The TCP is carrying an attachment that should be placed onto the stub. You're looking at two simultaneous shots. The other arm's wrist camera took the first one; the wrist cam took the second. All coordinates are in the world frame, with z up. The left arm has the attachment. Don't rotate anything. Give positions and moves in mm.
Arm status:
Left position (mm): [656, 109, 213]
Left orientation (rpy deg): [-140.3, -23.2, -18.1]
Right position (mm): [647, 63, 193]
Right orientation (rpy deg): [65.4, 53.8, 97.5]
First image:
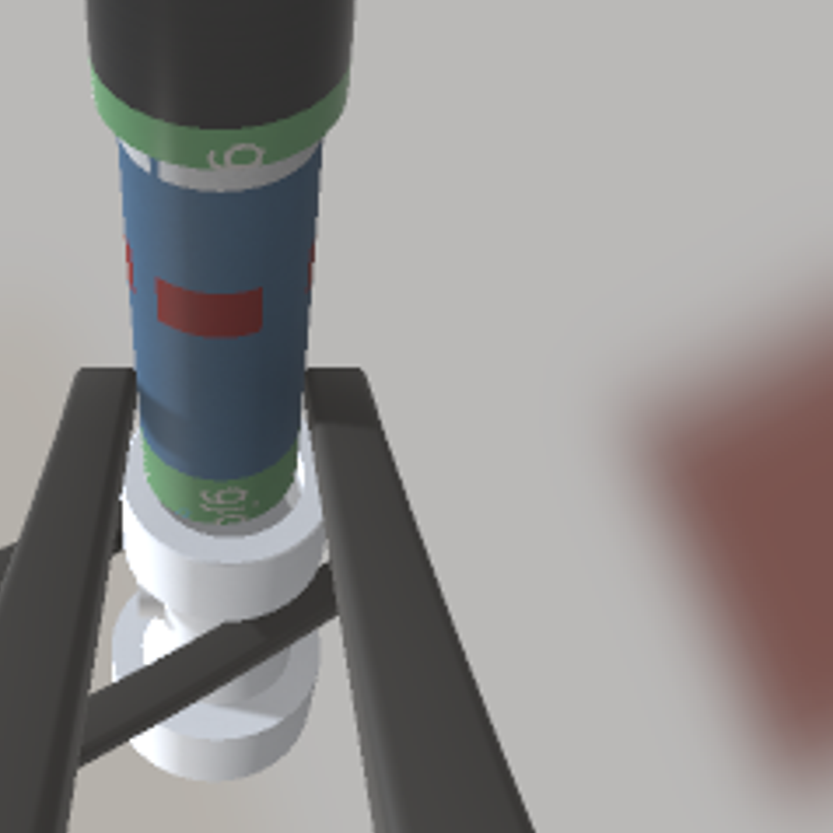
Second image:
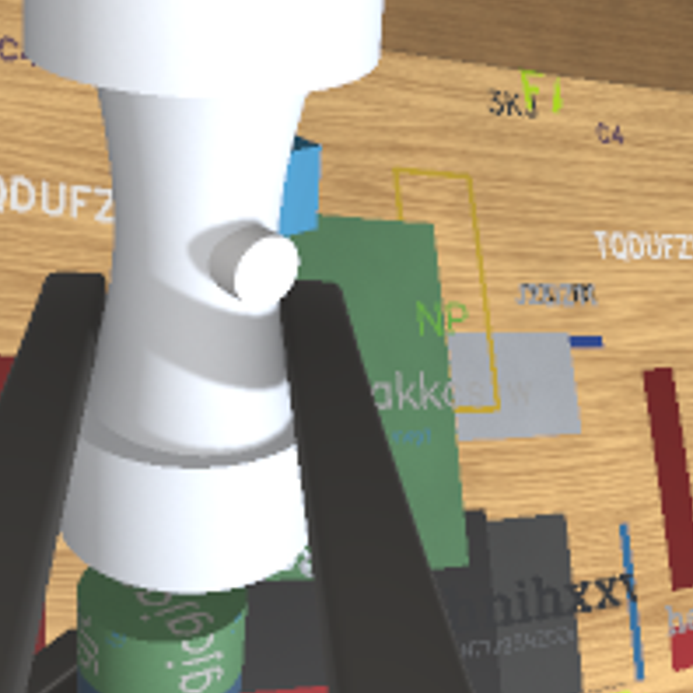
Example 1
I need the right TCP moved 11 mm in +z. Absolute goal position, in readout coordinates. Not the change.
[647, 63, 204]
